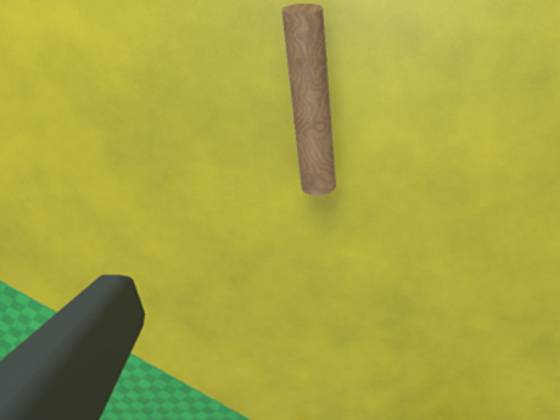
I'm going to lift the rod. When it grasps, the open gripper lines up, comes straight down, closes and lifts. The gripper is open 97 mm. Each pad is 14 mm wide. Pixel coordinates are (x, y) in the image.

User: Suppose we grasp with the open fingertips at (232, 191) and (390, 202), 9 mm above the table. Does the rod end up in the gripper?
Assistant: No
